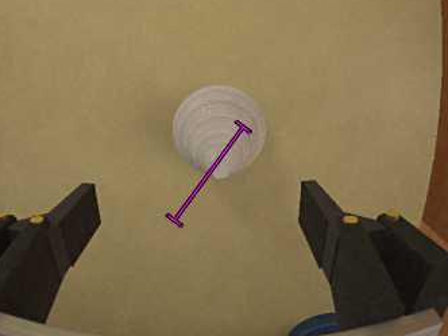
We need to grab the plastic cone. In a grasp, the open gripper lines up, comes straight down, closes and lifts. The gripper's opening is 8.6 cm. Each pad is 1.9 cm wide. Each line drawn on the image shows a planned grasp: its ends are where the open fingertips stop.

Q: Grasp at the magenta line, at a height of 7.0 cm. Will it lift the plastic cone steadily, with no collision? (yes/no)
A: yes
